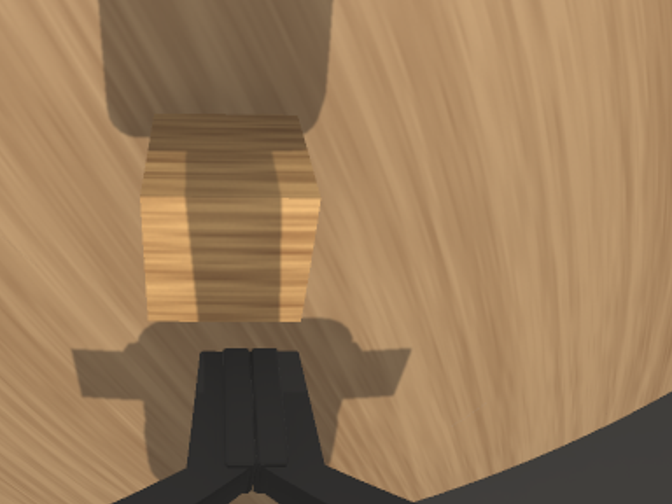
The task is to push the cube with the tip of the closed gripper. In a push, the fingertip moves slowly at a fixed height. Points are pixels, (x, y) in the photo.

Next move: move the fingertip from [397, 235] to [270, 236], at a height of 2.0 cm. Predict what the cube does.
It slides along with almost no turn.
